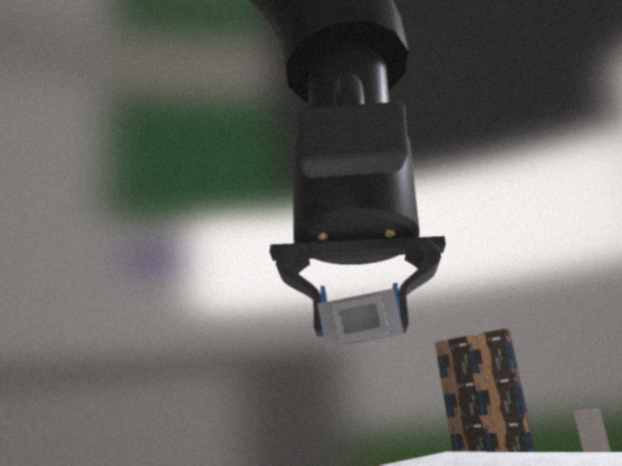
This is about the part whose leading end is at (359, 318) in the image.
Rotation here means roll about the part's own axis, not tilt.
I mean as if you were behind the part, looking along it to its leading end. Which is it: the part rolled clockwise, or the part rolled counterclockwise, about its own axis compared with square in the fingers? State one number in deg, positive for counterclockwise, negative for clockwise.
-9.1
